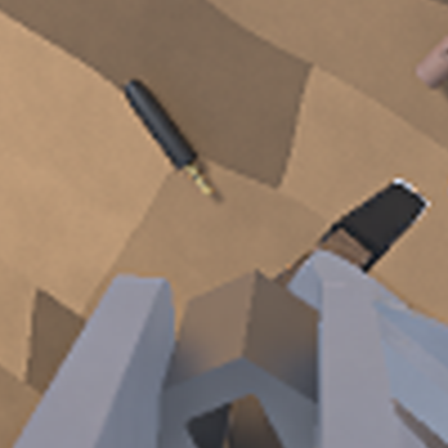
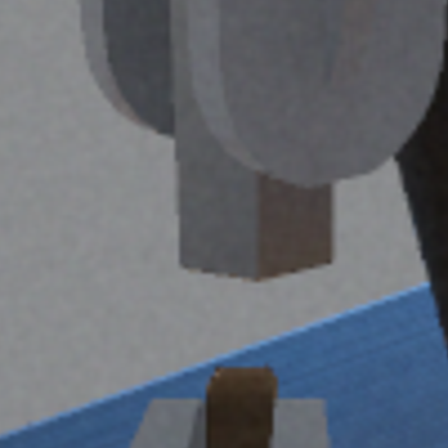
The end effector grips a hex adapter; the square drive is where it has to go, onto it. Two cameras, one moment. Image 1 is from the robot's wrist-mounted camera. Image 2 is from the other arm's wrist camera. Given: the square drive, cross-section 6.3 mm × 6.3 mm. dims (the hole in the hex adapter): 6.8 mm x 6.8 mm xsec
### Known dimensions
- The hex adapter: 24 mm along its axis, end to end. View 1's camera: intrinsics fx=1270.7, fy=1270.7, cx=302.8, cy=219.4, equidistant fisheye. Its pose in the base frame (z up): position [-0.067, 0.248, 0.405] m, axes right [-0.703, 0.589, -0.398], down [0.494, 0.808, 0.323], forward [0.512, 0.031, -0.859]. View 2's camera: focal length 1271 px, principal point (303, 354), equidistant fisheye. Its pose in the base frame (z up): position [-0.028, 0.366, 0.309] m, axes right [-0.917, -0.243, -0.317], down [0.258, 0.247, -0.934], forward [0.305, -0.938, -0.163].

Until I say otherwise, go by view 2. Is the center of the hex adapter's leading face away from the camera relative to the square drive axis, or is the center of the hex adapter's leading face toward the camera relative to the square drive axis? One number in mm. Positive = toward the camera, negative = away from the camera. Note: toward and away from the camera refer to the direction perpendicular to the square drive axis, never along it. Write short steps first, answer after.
View 2: leading end at (255, 252), square drive at (242, 370)
View 1: leading end at (251, 339), square drive at (264, 326)
Let g be the gap along the axis, d the offset away from view 2's camera, and s the offset to the right in view 2
s ≈ 1.2 mm
In view 2 it looks 10.6 mm out along the axis: 0.98 g + 0.22 d = 10.6
In view 1 it looks 0.1 mm across the axis (down is positive): -0.98 d - 0.18 s = 0.1
Solving: g = 10.9 mm, d = -0.3 mm
So: 0.3
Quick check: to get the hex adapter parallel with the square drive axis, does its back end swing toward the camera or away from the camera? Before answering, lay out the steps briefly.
If it were straight, the hex adapter would be seen about 83° from end-on
It's seen about 70° from end-on
Its back end leans 83 - 70 = 13° toward the camera, so its leading end points away from the camera
So: away
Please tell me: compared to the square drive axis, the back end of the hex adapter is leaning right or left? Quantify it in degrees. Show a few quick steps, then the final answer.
Leading end at (255, 252)
10 mm back along its center line: (252, 144)
If it were straight, that would be at (254, 140)
The difference has a component of 1.8 px left
At about 11.39 px/mm, that's 1.8 / 11.39 = 0.2 mm
Its back end leans asin(0.2 / 10) = 1° that way, so its leading end points right
So: left, 1 degree
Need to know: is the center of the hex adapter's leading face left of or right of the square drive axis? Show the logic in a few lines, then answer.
Leading end at (255, 252), square drive at (242, 370)
Gap along the axis ≈ 11.0 mm
Pushed straight on, it lands at (255, 371)
Its miss has a component of 13.6 px right
Scale that way ≈ 10.95 px/mm
Offset = 13.6 / 10.95 = 1.2 mm
So: right
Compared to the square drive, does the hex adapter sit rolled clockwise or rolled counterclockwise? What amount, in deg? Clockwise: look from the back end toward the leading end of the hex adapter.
clockwise, 26 degrees
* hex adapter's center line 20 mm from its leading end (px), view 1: (239, 420)
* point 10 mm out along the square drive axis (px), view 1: (243, 344)
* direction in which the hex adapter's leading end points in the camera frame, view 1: [0.01, -0.26, 0.97]
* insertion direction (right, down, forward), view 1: [0.19, -0.11, 0.98]
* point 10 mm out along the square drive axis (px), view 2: (241, 262)
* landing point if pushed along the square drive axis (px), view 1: (273, 319)
